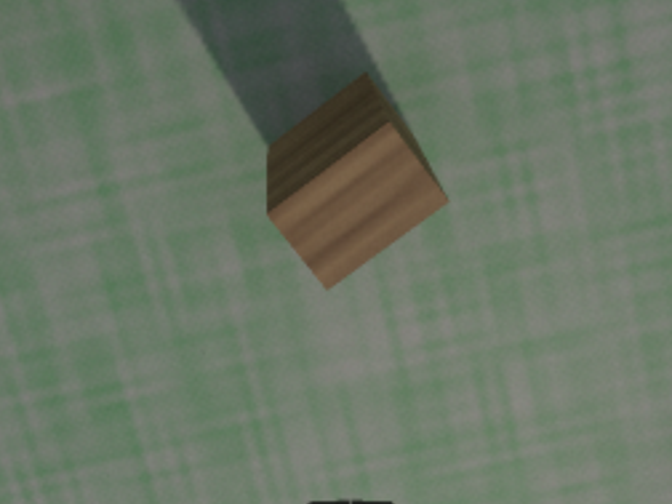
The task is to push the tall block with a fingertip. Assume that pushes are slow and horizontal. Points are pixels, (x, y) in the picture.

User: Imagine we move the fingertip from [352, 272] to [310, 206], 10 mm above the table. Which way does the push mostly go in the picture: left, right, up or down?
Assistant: up

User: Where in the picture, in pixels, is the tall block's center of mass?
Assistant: [348, 171]

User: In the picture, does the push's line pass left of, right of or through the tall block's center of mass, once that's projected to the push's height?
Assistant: Left of it

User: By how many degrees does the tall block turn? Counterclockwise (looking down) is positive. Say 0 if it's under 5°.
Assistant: -13
